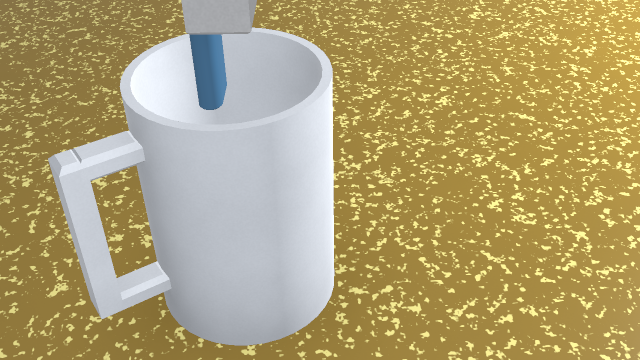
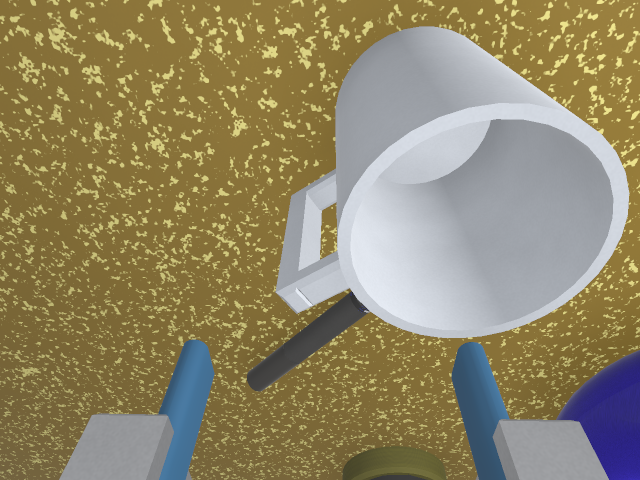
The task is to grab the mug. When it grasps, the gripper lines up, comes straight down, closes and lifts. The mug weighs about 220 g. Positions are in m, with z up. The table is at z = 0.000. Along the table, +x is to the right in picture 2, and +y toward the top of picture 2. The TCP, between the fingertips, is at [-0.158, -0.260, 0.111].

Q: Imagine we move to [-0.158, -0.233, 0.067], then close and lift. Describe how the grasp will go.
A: It's held firmly, and lifts cleanly.

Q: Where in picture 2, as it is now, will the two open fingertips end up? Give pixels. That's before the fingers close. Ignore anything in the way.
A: [229, 202] and [437, 202]

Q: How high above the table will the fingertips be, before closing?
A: 0.067 m
